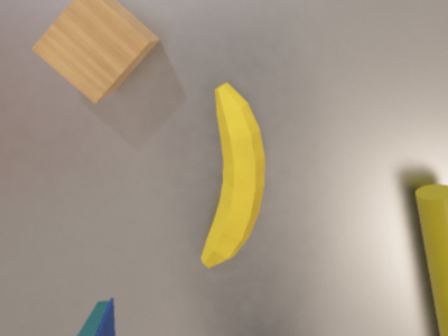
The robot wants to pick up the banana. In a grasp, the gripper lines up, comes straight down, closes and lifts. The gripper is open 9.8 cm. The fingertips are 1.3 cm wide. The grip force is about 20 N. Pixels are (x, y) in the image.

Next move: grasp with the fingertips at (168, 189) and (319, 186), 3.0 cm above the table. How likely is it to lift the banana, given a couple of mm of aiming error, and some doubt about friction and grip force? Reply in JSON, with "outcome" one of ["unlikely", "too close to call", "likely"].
{"outcome": "unlikely"}
